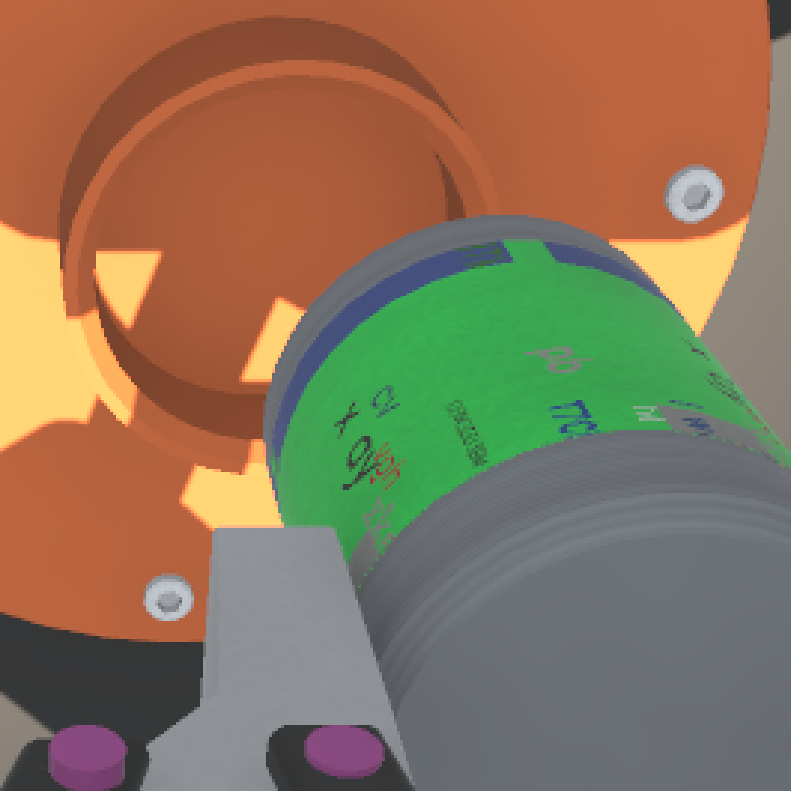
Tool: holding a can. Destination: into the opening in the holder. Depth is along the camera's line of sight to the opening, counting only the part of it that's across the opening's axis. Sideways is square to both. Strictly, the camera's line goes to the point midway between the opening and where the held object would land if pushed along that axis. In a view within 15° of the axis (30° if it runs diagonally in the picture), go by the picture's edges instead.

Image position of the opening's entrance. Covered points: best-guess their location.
[283, 280]
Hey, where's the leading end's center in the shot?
[468, 406]
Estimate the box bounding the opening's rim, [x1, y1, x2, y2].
[95, 95, 473, 447]
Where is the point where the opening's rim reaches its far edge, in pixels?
[349, 431]
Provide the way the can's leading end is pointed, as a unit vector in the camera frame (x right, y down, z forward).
[0.00, -0.53, 0.85]
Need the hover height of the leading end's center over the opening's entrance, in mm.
33.1
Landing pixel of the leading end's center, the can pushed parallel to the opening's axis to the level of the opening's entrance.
[403, 273]
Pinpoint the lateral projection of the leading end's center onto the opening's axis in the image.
[329, 414]
